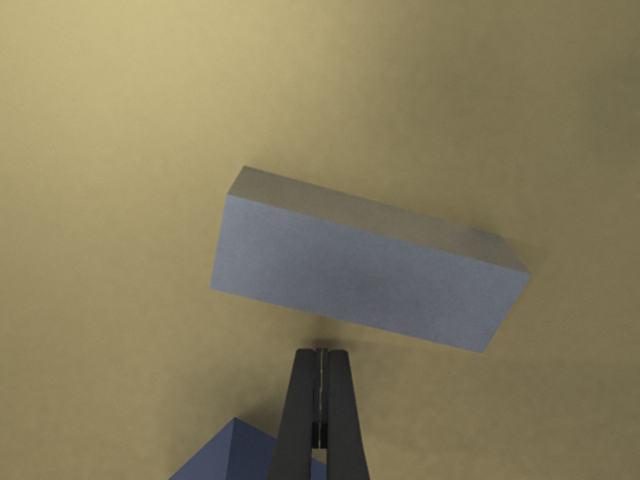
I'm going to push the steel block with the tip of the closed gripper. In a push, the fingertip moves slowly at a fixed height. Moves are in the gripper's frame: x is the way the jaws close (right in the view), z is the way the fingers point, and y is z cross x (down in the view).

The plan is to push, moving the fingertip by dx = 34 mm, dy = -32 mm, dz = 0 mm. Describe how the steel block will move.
It slides, and turns counterclockwise by about 25° (seen from above).

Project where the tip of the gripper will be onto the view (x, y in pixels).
(434, 286)

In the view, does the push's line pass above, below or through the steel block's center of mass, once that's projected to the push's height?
Below it
